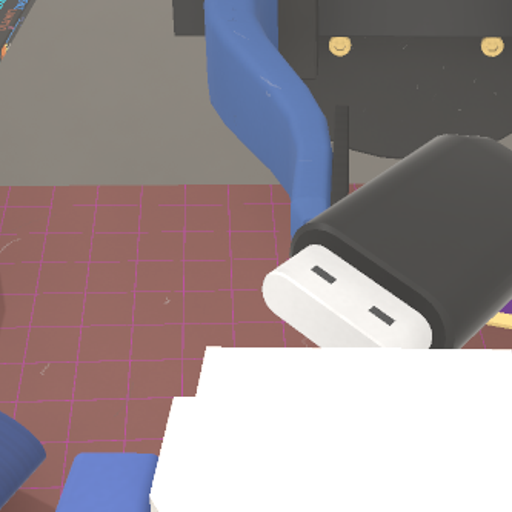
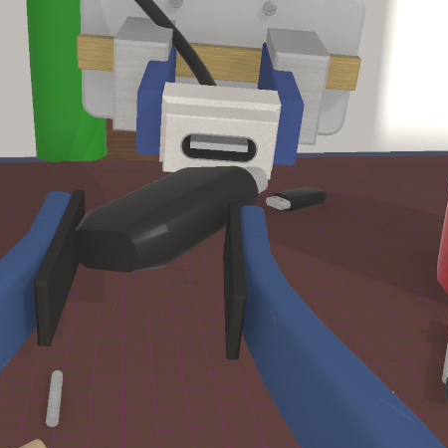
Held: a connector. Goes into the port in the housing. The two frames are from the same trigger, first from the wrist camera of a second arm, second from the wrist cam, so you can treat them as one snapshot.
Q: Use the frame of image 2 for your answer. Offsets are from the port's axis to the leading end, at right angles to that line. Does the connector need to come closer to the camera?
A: Yes.

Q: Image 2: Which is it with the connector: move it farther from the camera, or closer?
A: Move it closer to the camera, 1.4 mm.

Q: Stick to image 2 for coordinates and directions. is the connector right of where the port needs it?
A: yes

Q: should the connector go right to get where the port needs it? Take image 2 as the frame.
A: no

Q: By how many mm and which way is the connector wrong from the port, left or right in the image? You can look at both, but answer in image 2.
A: 3.3 mm right

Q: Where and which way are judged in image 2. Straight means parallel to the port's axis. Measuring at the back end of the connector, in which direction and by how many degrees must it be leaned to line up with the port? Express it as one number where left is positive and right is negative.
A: -33°

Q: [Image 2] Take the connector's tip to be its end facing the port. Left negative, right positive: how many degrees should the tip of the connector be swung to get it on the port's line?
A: -33°

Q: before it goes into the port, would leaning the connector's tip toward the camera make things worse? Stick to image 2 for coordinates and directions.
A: no

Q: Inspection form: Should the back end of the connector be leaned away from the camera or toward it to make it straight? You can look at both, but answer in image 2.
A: The back end should be leaned 6° away from the camera.

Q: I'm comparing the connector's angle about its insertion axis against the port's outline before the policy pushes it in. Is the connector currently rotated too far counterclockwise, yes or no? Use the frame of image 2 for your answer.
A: Yes.

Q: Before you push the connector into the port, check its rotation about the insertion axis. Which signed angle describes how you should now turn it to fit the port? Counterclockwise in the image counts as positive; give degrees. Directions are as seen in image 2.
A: -19°

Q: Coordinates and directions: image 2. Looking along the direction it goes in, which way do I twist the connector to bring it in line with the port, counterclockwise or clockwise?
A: Twist it 19° clockwise.

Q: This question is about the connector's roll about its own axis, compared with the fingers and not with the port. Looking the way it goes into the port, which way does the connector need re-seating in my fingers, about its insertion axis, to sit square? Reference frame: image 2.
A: Clockwise

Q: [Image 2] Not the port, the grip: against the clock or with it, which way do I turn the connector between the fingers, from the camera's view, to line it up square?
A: with

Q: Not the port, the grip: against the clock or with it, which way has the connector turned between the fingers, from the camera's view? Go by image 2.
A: against
